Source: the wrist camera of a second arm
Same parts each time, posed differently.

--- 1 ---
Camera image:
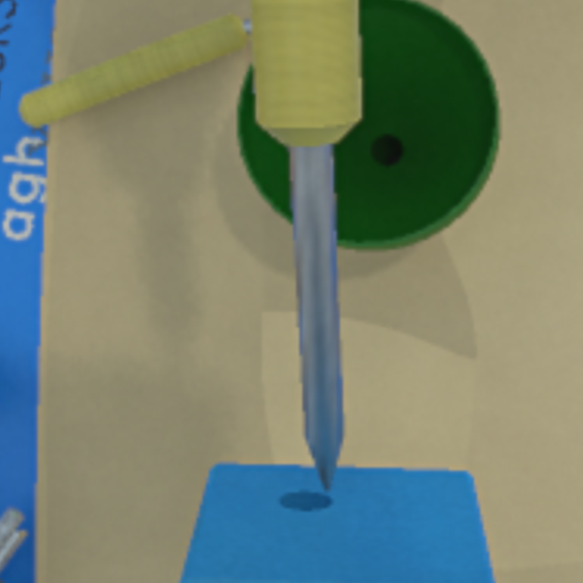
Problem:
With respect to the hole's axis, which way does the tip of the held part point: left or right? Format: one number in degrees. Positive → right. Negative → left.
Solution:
4

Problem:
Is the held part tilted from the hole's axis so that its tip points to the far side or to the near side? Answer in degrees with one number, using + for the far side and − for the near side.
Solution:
5
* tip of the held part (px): (327, 489)

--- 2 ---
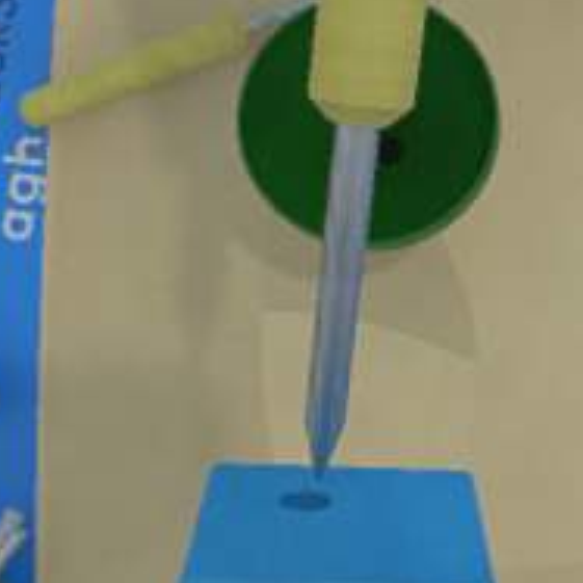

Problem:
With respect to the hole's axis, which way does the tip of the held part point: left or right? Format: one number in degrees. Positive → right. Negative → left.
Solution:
-5

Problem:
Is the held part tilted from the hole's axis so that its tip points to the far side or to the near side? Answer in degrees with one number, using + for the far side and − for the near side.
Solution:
2
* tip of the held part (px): (318, 478)

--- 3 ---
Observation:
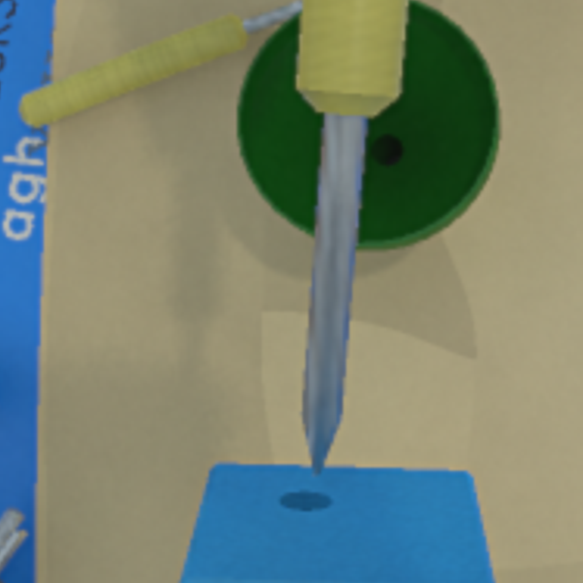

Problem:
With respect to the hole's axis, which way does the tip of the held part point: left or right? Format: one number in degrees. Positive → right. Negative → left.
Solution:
-3

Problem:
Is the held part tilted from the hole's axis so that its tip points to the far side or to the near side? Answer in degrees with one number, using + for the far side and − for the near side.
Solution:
-3
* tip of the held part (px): (317, 474)

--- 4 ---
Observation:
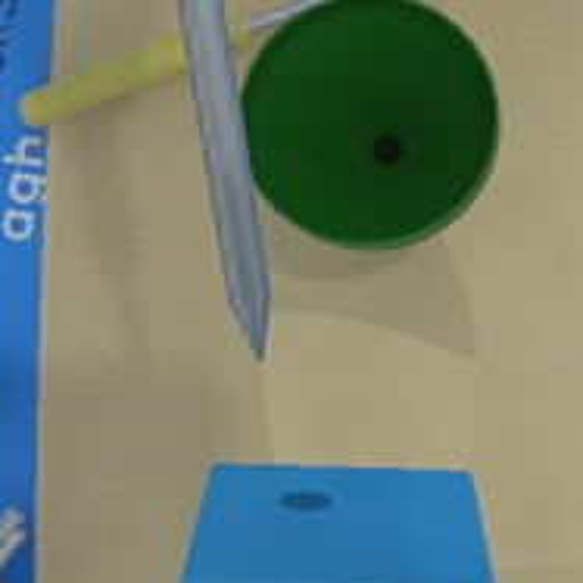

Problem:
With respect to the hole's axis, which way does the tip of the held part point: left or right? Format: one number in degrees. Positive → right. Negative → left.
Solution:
10

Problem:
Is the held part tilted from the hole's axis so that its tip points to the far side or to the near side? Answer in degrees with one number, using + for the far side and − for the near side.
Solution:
-1
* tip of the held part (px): (260, 360)

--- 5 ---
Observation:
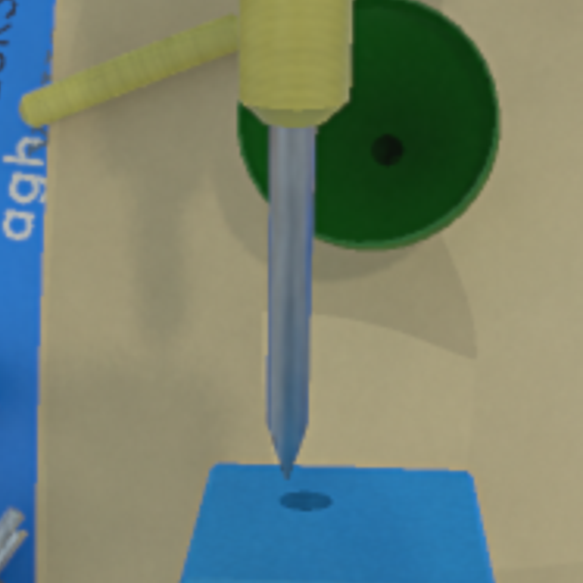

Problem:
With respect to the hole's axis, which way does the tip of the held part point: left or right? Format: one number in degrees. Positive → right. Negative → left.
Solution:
0

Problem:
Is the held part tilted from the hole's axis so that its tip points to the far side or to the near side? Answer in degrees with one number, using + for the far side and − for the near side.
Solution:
8
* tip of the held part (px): (286, 477)

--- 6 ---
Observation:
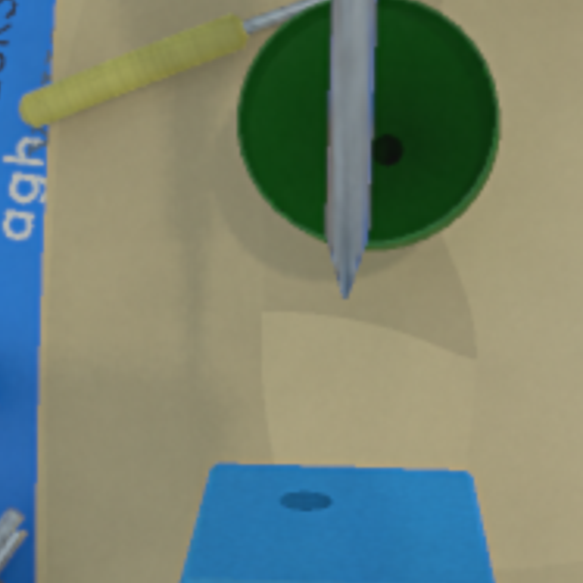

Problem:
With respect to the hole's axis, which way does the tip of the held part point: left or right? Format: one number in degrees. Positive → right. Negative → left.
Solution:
0

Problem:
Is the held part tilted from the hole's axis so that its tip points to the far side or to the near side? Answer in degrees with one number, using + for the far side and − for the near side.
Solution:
0
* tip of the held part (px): (345, 297)
